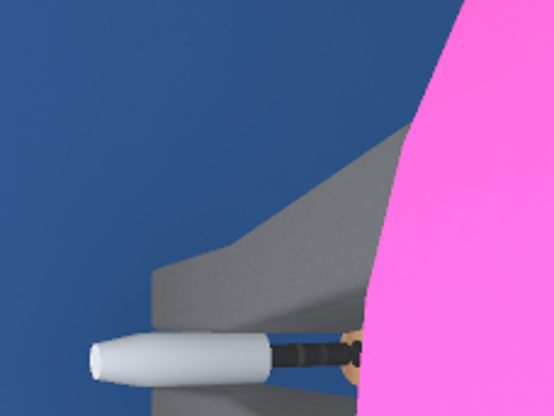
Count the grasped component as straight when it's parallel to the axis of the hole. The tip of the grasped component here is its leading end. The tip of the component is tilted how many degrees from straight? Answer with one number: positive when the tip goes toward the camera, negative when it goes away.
+2.1°
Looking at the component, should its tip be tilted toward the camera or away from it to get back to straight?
away
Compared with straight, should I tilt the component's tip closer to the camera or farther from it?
Farther from the camera.
